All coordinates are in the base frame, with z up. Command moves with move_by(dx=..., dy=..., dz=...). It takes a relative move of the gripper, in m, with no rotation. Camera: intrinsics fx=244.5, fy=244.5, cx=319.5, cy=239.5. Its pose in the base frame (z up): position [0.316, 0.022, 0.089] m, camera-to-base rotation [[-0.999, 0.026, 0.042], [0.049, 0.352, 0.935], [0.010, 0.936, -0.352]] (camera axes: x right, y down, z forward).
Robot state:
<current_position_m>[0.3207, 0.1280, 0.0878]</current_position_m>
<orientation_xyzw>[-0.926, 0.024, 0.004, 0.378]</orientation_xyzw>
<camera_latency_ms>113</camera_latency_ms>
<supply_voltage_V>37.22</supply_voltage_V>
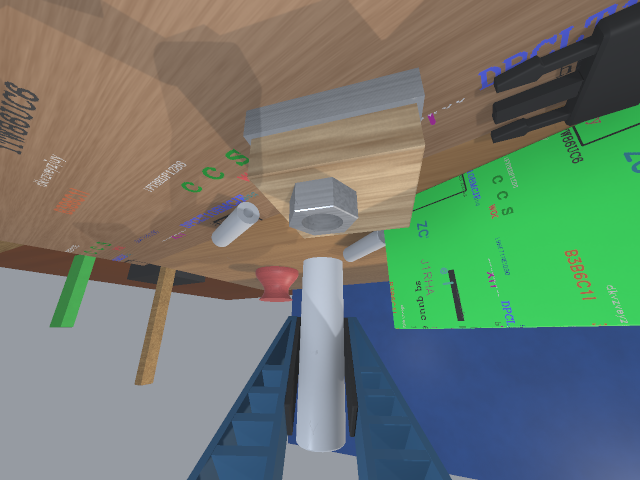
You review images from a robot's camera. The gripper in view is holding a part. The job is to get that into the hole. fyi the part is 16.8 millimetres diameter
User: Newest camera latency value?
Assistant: 113 ms

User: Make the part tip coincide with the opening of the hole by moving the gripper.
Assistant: move_by(dx=-0.0003, dy=-0.0074, dz=-0.0153)
